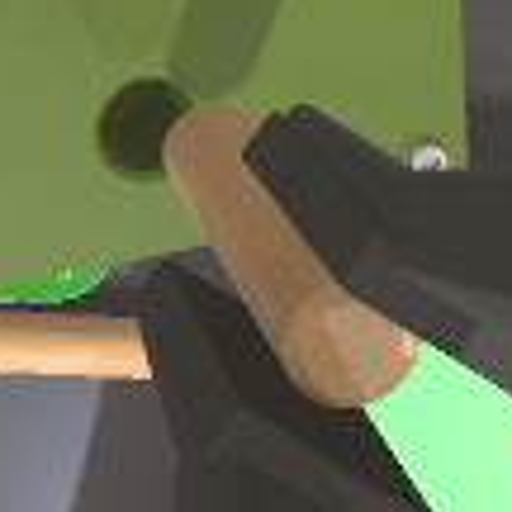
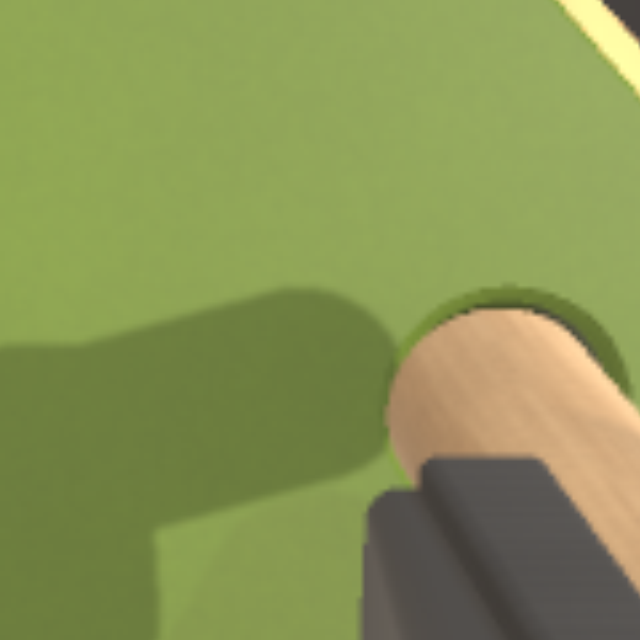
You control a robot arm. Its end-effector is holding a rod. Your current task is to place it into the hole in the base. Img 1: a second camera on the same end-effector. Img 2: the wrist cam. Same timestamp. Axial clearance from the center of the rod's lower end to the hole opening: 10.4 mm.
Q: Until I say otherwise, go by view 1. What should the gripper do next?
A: Tilt the rod's tail end 7° to the right and 2° toward the bottom of the picture, pivoting on its tip. Move the rod 3.6 mm to the left and 1.3 mm toward the bottom of the picture. Then slide it straight in.
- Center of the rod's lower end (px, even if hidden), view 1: [210, 147]
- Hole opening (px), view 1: [150, 128]
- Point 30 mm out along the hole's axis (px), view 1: [240, 229]
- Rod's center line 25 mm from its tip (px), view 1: [269, 229]
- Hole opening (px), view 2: [505, 410]
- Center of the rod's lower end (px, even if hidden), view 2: [489, 404]
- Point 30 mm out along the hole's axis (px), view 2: [637, 536]
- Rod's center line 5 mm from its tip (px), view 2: [511, 434]
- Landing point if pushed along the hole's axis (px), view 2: [452, 367]
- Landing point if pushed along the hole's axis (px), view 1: [180, 116]
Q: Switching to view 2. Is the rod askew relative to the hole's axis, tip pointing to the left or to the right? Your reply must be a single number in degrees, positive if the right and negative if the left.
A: -2
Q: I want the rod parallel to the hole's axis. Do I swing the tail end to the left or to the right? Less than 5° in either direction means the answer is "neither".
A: neither
